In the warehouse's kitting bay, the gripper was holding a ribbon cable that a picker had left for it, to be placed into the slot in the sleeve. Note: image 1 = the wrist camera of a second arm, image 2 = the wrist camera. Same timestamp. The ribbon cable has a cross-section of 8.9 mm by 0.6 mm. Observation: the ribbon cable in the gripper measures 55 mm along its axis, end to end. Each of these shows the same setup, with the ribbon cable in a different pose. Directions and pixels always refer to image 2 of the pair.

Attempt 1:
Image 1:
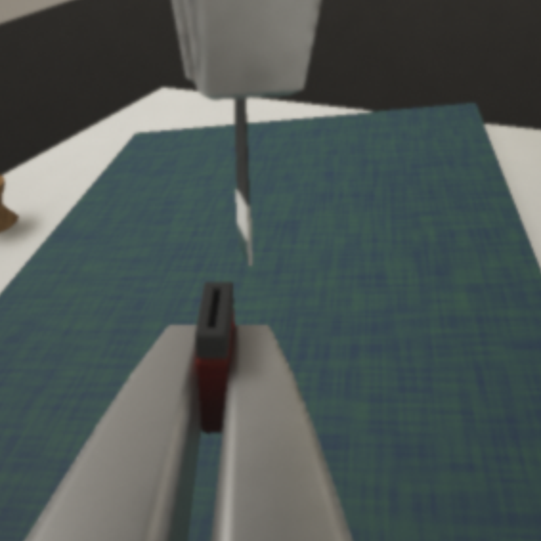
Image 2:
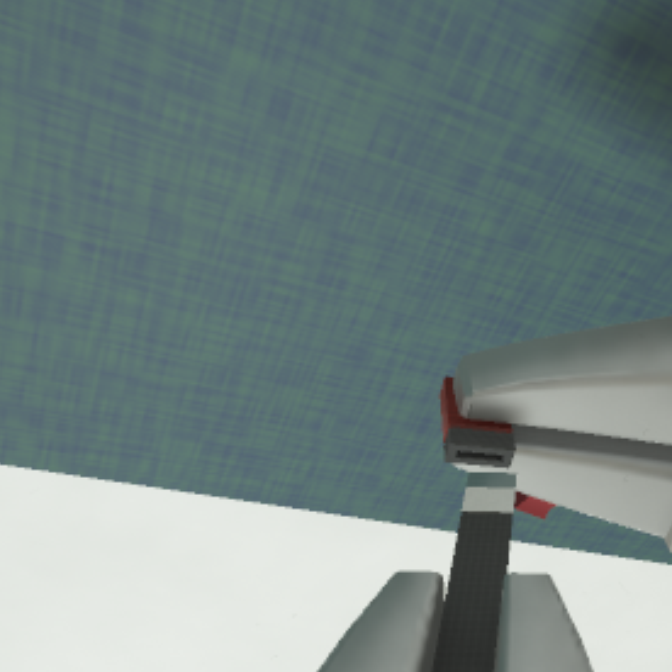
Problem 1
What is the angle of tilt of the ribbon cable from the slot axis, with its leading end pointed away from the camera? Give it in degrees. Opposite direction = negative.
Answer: 3

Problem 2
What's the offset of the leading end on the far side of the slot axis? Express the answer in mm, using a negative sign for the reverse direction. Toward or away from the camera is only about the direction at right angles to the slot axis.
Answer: -5.2

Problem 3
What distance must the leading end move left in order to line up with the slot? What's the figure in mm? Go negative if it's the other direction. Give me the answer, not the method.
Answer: 1.8

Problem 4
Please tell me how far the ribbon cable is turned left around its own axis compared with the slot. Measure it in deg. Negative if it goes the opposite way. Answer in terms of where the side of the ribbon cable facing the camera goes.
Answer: 15

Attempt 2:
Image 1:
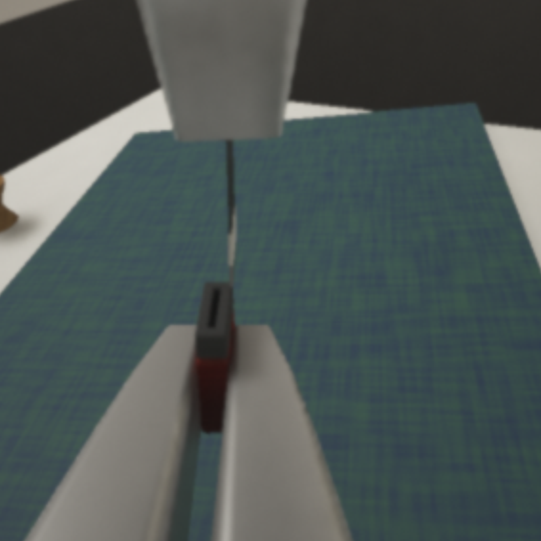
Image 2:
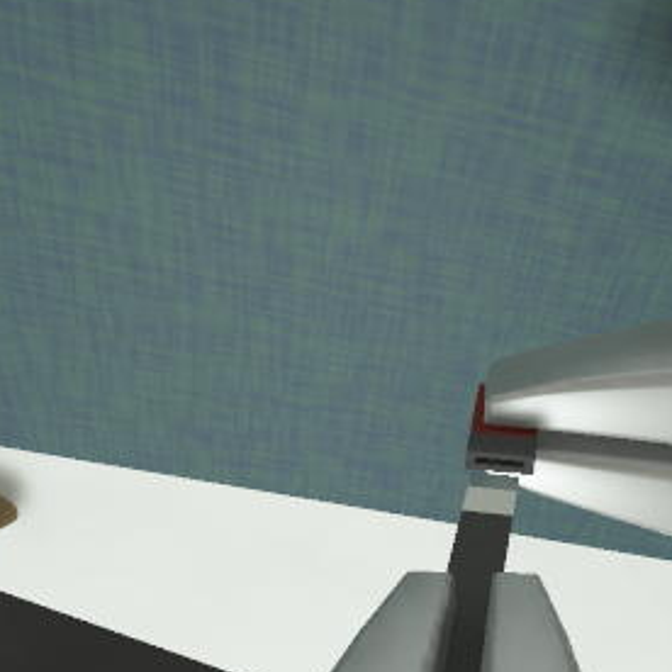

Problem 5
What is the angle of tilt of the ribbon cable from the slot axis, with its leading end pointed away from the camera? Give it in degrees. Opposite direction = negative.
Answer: 0

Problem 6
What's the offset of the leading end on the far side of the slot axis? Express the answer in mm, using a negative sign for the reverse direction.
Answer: -3.5

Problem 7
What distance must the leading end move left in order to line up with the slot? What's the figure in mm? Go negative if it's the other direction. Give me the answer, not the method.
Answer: -0.6

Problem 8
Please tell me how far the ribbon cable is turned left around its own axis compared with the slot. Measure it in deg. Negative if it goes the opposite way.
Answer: 1
